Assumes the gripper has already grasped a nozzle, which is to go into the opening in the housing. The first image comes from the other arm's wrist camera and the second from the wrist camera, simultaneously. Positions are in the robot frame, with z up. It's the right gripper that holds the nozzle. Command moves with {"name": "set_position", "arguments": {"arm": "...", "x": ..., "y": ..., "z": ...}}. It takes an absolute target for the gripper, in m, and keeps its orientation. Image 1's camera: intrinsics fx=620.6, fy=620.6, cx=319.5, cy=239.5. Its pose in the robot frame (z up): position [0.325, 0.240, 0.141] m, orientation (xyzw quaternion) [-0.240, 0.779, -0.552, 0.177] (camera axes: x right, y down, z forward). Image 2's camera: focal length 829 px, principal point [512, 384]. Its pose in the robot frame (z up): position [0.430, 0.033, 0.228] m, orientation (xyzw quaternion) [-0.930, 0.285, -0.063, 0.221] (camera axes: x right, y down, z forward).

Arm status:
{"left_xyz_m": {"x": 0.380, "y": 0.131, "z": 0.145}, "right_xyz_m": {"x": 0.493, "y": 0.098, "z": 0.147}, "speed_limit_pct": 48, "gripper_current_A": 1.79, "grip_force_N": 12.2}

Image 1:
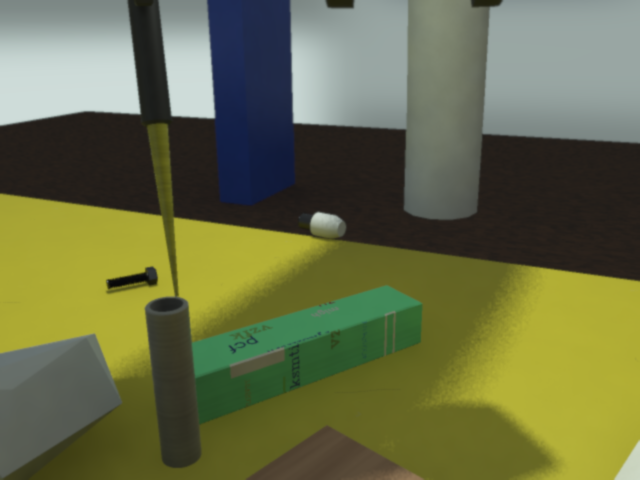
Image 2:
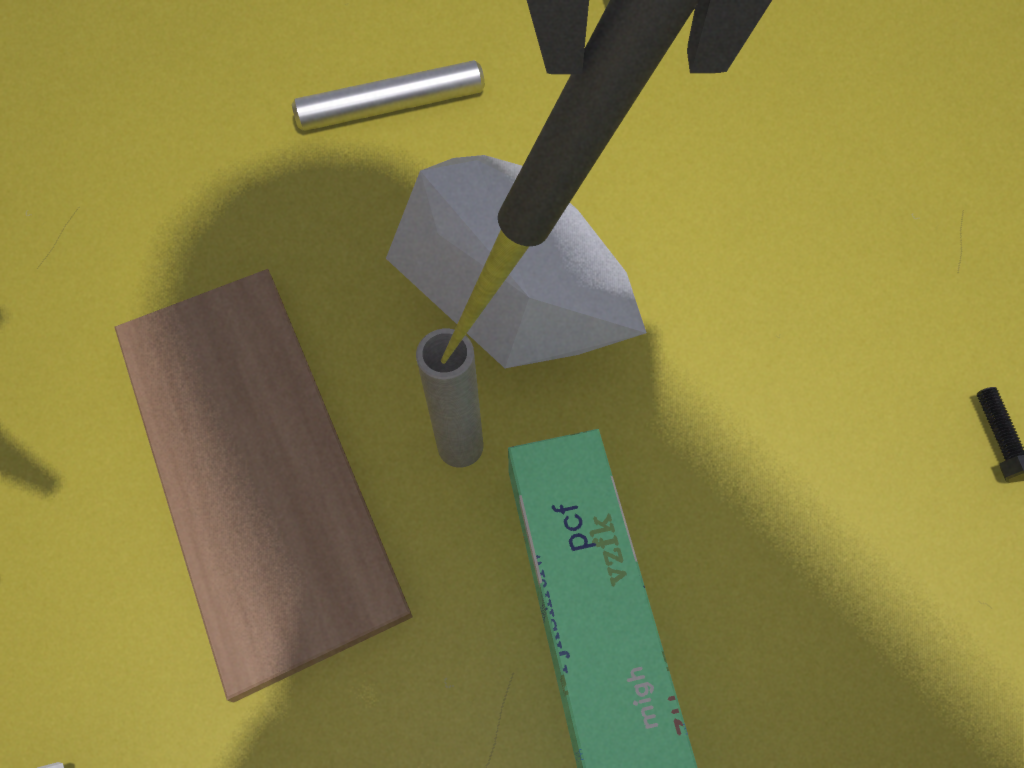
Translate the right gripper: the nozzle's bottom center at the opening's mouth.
{"name": "set_position", "arguments": {"arm": "right", "x": 0.495, "y": 0.101, "z": 0.145}}
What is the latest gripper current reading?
1.79 A
